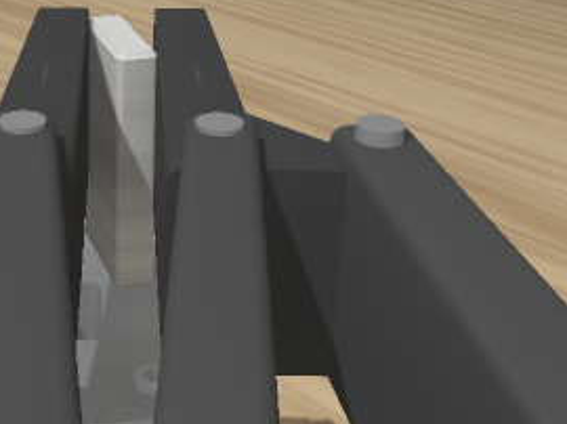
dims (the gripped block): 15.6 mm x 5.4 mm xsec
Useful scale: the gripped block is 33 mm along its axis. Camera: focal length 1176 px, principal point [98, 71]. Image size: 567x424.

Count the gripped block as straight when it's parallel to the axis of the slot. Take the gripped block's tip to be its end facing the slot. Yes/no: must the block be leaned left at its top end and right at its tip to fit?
no
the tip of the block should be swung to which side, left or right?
left
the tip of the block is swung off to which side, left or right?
right
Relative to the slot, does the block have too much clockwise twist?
No.
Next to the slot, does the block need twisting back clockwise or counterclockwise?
clockwise
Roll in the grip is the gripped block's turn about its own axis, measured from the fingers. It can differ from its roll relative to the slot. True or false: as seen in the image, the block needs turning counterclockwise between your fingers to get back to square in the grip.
False
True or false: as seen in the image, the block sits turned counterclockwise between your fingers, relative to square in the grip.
True
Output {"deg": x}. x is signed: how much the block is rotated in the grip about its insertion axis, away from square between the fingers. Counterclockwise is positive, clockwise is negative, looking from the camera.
{"deg": 17}
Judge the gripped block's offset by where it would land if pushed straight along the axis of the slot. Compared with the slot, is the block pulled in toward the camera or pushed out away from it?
Pulled in
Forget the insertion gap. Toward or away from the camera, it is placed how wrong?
Too much toward the camera
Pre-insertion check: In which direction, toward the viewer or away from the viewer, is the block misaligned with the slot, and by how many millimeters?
Toward the viewer, 5 mm
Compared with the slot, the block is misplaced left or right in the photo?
Right
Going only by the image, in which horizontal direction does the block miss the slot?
Rightward
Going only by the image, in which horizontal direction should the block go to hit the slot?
Leftward
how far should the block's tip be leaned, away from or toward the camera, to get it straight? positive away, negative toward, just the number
-4°
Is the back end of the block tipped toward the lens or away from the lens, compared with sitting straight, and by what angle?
Toward the lens, 4°
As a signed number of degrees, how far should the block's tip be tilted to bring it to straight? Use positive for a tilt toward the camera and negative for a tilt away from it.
+4°
